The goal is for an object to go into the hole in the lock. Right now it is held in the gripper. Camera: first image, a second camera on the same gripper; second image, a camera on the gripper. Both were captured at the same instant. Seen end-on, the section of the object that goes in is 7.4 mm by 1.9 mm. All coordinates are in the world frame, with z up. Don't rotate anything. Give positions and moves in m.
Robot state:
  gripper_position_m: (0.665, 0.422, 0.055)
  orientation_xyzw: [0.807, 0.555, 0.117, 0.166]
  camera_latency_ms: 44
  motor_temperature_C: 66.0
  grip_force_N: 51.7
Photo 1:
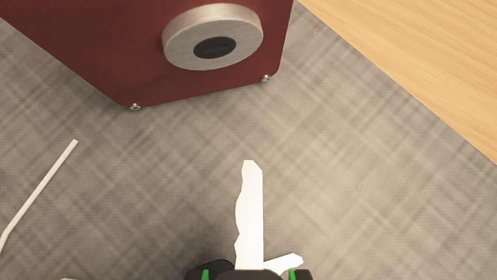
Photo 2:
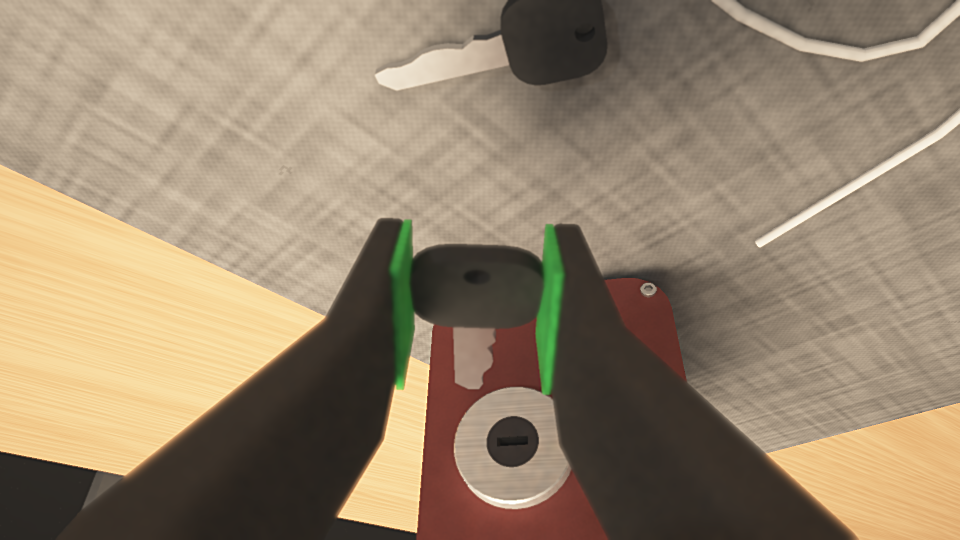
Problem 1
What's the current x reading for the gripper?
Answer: 0.665 m
